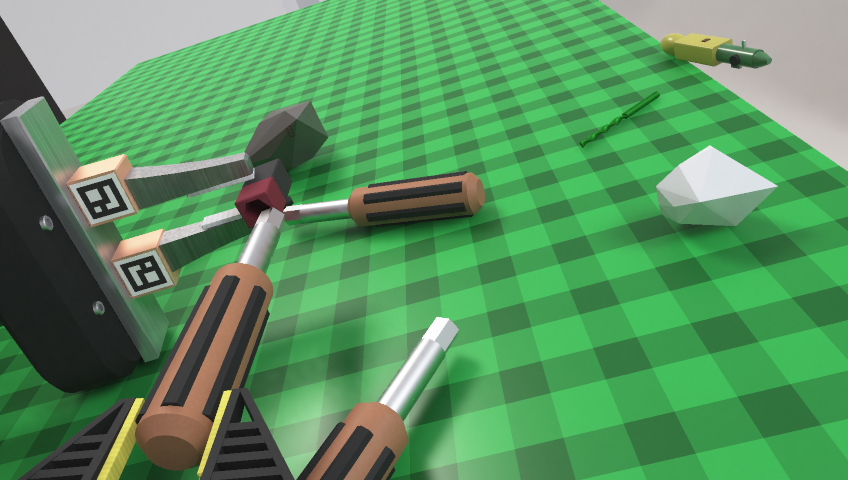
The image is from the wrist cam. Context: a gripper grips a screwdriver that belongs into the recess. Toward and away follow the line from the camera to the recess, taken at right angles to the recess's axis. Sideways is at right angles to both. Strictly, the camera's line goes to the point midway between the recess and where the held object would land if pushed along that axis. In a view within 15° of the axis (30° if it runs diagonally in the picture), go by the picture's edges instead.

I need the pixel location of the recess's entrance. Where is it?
(257, 211)
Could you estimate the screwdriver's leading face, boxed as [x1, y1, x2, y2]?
[263, 208, 283, 226]
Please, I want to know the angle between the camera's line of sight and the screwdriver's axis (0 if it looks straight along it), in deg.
34
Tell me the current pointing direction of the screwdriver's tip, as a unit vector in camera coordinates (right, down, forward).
[0.02, -0.52, 0.85]
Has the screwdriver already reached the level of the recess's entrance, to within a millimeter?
Yes
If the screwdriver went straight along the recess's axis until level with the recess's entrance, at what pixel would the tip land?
(273, 217)
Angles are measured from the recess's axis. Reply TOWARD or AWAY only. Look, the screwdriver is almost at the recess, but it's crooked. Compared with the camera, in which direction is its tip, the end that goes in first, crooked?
TOWARD
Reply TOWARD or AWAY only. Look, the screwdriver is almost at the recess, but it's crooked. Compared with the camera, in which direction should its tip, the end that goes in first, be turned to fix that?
AWAY
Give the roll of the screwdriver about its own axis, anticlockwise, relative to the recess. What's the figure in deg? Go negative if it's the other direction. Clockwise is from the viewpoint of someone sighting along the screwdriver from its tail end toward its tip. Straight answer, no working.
2
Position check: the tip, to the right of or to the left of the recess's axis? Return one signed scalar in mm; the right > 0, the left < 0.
5.5
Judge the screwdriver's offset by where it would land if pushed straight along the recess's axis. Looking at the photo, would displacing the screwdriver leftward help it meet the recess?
Yes
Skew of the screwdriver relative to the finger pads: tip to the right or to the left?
Right
